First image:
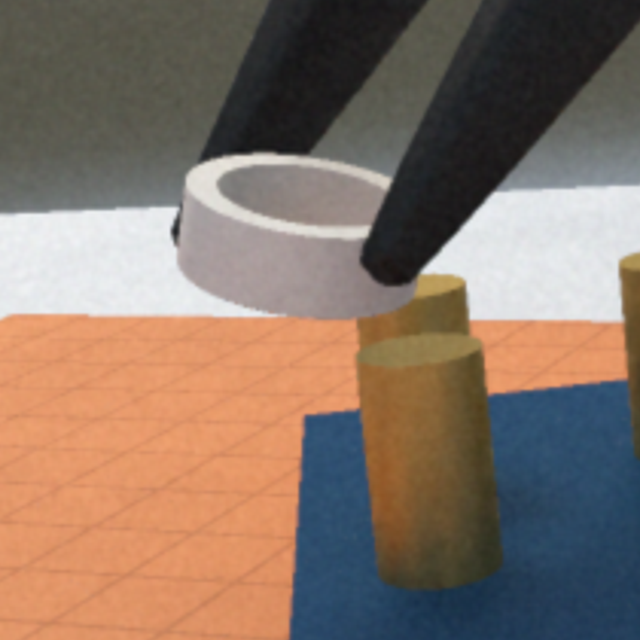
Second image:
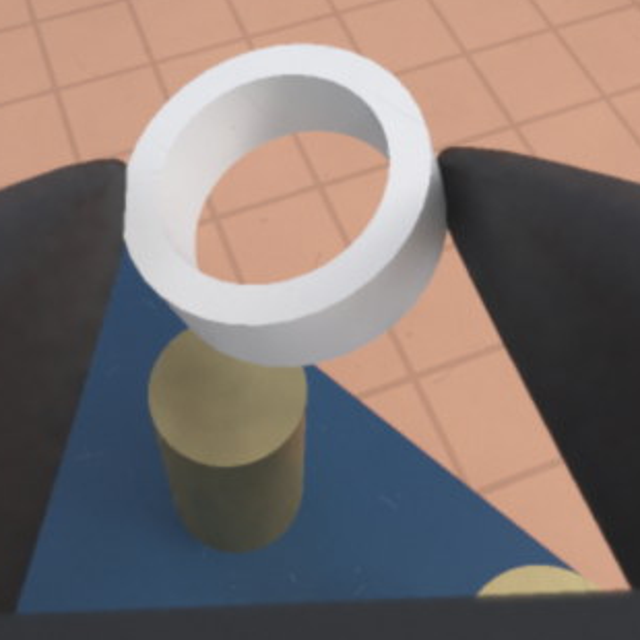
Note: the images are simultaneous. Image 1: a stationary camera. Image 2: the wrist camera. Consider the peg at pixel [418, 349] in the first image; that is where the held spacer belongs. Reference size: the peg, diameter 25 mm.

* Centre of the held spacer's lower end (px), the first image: (297, 273)

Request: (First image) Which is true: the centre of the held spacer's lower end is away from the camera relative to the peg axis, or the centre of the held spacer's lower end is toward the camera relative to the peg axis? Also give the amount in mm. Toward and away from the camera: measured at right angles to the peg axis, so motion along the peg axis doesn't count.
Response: Toward, 3.3 mm
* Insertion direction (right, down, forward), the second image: [0.01, 0.61, 0.79]
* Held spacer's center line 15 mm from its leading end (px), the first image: (308, 199)
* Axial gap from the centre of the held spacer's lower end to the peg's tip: 18.4 mm
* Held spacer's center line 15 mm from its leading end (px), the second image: (271, 176)
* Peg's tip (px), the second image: (227, 388)
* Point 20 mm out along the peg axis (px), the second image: (221, 329)

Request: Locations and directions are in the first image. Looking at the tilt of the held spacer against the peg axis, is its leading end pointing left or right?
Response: Left

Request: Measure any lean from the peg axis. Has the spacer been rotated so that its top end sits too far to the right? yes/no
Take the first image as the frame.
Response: yes

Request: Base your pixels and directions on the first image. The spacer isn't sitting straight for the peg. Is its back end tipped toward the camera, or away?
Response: Toward

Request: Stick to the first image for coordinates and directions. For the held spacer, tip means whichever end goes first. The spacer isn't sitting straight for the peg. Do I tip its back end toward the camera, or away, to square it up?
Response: Away
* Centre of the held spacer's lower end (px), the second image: (299, 225)
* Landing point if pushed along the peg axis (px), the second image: (298, 285)
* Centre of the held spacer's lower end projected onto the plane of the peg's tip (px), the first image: (307, 366)
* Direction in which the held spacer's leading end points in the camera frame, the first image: [-0.18, 0.94, 0.30]
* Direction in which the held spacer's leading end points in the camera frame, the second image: [0.29, 0.53, 0.80]
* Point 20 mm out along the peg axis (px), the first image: (408, 249)
